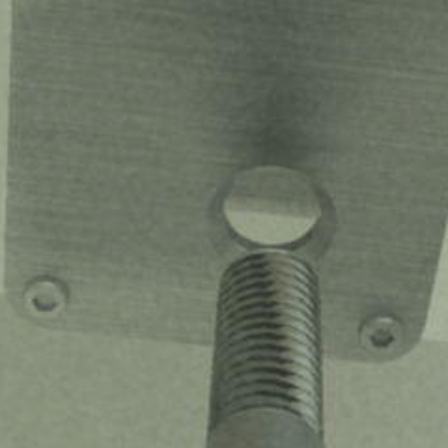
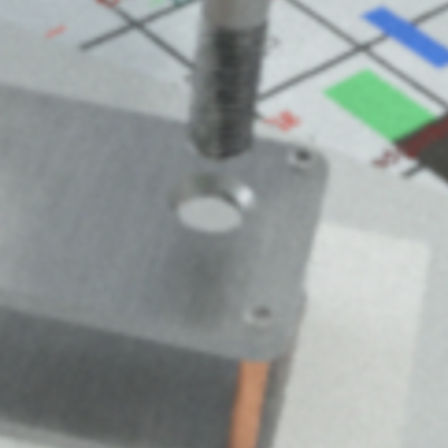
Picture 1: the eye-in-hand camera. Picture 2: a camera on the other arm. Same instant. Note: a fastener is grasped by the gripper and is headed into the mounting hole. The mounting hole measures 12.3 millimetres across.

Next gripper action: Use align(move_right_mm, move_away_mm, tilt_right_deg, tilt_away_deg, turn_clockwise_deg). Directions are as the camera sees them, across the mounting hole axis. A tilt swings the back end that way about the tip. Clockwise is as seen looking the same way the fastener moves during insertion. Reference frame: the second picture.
align(-0.1, 0.0, 0, 0, 0)
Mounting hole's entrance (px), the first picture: x=271, y=223
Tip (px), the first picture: x=269, y=287
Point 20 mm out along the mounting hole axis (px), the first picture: x=268, y=317
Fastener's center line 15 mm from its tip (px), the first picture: x=267, y=367
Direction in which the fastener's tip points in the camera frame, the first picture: [0.02, -0.53, 0.84]
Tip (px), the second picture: x=218, y=142
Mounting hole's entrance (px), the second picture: x=211, y=201
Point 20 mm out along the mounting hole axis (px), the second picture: x=221, y=115
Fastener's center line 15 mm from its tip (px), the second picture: x=227, y=75
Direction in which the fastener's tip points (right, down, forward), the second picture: [-0.07, 0.76, 0.65]
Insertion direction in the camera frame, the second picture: [-0.06, 0.76, 0.65]
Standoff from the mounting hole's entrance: 13.9 mm
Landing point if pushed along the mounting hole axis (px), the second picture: x=211, y=201
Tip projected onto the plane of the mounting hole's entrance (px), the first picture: x=271, y=223
